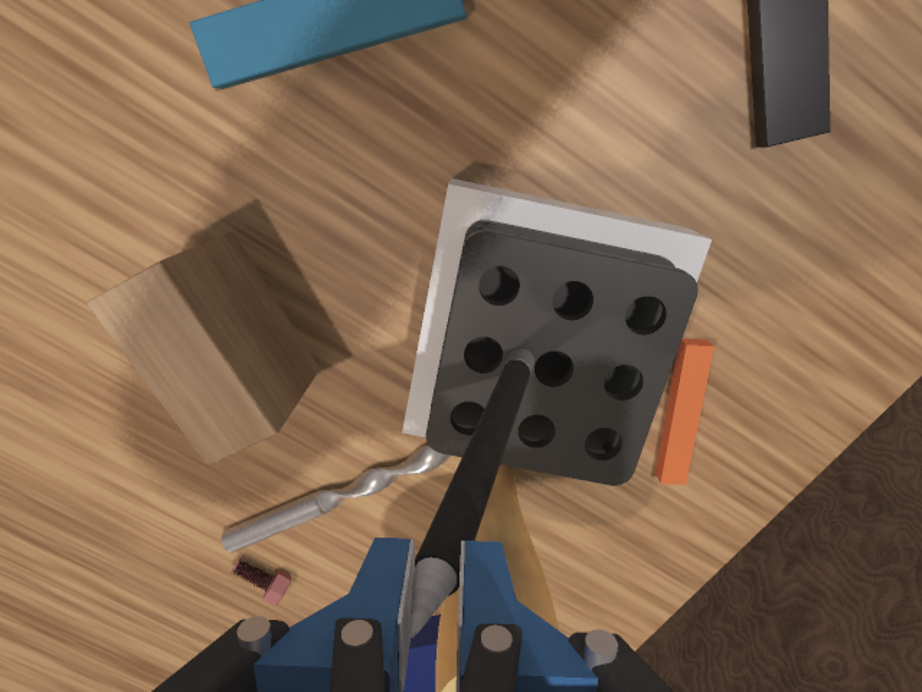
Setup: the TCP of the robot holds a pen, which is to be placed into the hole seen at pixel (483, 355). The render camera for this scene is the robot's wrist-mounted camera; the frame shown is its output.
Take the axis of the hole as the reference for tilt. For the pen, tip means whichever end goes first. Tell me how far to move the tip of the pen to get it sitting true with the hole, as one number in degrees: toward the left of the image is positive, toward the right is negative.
12°
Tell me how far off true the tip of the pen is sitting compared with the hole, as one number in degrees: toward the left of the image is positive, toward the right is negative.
-12°
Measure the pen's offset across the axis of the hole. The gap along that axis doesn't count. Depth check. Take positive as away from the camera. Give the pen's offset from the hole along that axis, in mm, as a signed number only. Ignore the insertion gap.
+3.1
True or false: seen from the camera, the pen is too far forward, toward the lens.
False
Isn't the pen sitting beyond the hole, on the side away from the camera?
Yes
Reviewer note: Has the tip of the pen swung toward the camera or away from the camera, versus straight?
The tip has swung 3° away from the camera.
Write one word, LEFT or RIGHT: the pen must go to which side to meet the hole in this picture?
LEFT
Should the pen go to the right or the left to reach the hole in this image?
The left
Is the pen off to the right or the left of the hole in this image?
The right
